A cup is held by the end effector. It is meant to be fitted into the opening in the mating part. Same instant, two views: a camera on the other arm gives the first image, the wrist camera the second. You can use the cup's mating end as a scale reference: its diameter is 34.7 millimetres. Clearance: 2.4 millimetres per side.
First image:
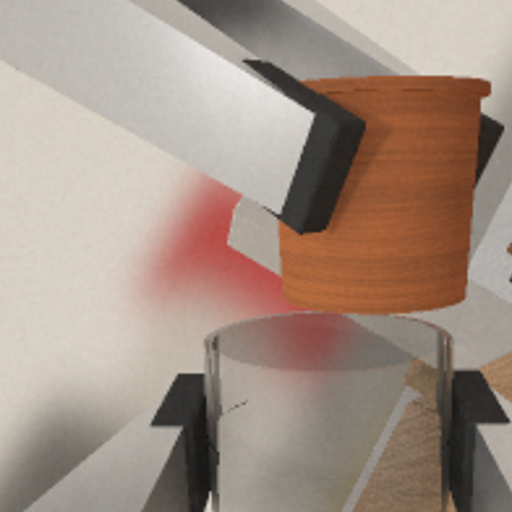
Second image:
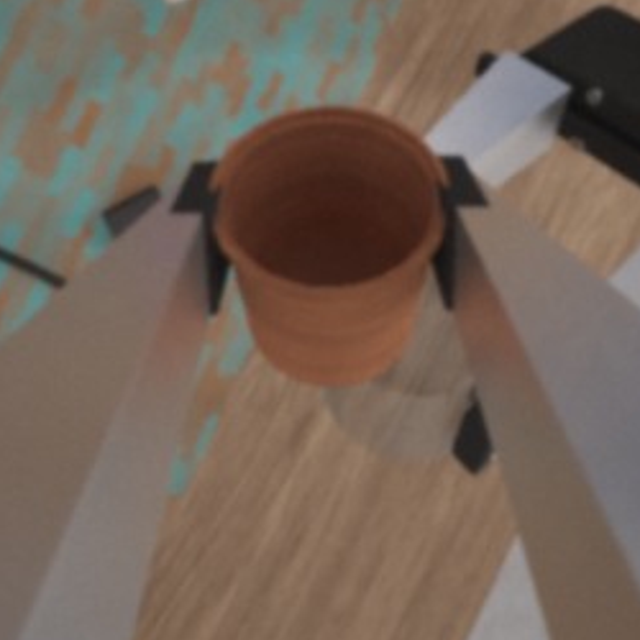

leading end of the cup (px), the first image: [373, 294]
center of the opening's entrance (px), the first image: [327, 337]
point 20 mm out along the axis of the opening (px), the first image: [325, 219]
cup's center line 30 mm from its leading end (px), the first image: [373, 131]
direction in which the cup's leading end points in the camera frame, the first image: [0.02, 0.97, 0.24]
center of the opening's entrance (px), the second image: [415, 298]
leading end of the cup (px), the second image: [331, 305]
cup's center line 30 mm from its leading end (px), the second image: [329, 216]
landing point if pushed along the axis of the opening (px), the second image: [331, 315]
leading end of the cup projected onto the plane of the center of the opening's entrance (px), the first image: [373, 315]
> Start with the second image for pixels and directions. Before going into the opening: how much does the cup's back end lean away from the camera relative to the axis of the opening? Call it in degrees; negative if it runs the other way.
0
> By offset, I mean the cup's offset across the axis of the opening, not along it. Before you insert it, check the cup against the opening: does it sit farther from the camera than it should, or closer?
Closer
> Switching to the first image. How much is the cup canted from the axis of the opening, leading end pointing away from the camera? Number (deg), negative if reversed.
0
